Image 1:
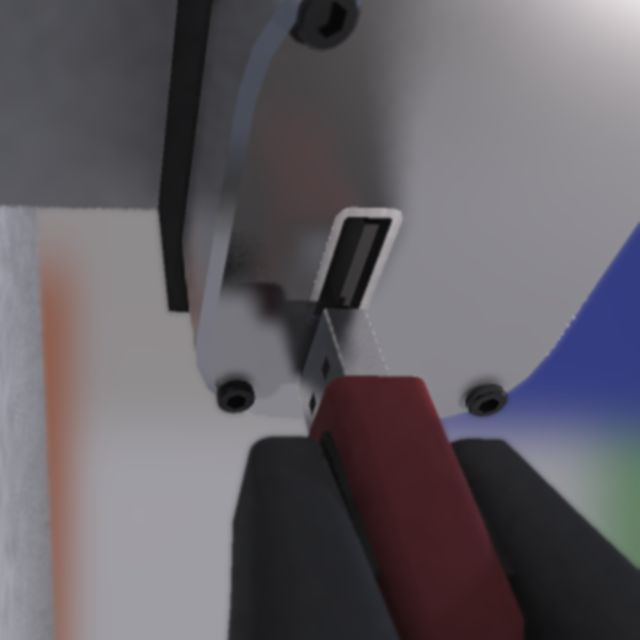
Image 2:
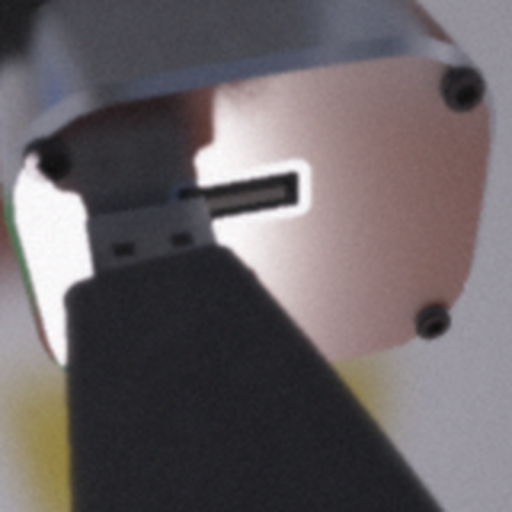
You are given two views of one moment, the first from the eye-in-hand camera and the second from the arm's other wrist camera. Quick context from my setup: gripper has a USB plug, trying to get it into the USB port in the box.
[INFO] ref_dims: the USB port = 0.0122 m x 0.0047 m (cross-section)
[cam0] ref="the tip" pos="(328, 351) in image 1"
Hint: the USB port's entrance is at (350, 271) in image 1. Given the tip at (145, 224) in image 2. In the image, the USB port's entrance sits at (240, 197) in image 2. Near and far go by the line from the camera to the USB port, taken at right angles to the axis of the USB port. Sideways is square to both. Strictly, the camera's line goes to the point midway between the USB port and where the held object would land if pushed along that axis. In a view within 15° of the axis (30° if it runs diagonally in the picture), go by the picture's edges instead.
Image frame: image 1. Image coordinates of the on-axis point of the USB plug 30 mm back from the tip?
(401, 585)
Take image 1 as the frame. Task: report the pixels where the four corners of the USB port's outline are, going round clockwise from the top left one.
(345, 216), (393, 217), (354, 319), (311, 318)
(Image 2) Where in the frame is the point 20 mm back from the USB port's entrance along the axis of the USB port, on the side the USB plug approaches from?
(295, 350)
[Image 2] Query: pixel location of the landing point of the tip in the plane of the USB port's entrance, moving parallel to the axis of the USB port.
(144, 217)
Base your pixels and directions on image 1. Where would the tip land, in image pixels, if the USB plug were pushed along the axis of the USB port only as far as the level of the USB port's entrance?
(326, 344)
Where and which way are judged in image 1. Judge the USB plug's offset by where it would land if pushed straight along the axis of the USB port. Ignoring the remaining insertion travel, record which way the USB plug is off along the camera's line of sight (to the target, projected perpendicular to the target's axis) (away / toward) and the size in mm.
Away, 9 mm
